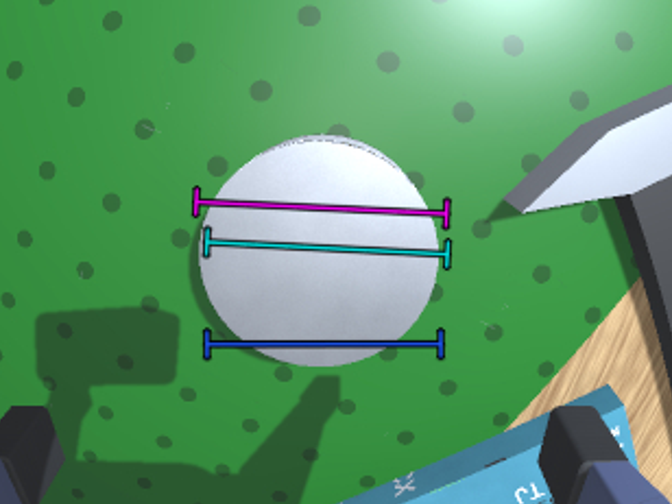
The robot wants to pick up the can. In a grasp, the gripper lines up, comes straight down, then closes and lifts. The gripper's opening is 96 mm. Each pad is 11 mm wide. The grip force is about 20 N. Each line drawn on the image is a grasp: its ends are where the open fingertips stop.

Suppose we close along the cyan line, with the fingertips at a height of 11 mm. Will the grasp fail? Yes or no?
No
